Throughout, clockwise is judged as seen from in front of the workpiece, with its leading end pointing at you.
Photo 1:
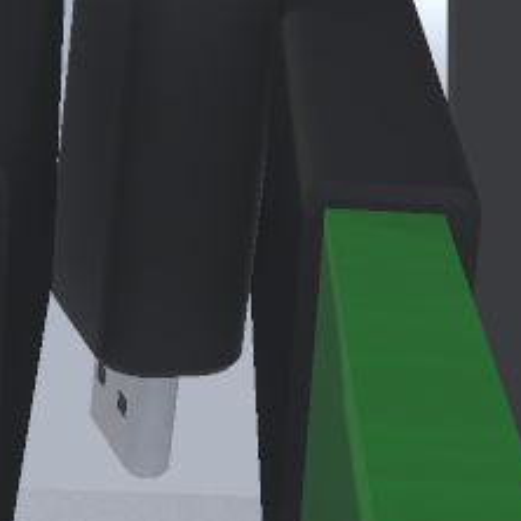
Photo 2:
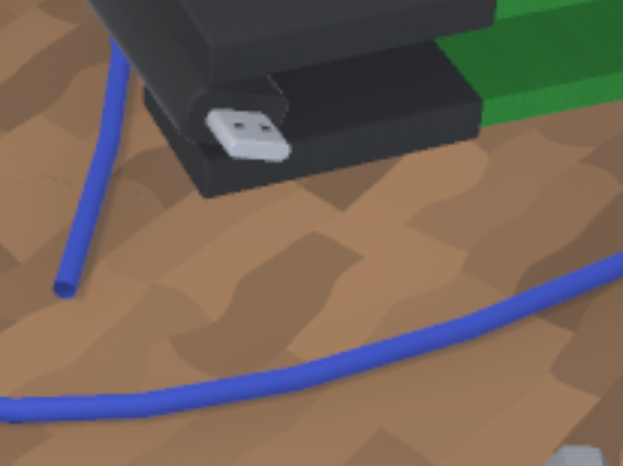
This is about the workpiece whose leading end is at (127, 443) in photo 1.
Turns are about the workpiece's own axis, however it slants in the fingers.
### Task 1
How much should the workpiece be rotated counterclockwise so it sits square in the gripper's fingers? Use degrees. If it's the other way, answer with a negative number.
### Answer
20
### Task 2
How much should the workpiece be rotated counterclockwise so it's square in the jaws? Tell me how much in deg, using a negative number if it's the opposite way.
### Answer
20
